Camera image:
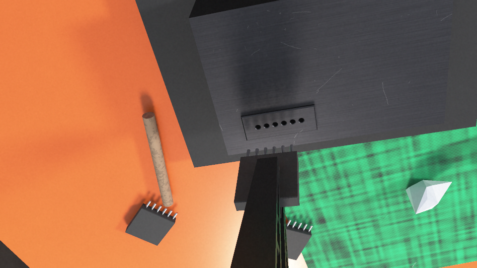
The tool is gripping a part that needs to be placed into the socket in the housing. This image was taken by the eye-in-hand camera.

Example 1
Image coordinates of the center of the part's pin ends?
[270, 148]

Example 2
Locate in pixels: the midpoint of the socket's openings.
[279, 123]

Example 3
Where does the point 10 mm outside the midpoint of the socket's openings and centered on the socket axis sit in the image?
[280, 138]

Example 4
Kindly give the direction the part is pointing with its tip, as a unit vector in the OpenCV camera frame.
[0.09, -0.59, 0.80]

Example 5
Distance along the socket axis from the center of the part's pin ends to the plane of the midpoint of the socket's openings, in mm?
5 mm

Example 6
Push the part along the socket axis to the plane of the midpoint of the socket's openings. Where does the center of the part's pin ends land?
[269, 140]

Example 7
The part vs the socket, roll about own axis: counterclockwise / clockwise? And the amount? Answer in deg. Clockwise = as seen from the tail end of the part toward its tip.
0 degrees

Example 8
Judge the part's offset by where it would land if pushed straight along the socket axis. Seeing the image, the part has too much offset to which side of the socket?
The left

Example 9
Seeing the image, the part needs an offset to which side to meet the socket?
The right

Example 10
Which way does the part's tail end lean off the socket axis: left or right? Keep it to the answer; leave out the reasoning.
Left

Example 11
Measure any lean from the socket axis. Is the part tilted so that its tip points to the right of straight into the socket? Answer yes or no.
yes

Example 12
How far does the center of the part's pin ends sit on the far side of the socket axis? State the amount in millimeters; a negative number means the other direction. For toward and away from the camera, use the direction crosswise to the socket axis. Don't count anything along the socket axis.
8

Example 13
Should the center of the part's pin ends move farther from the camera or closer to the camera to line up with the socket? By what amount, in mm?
8 mm closer
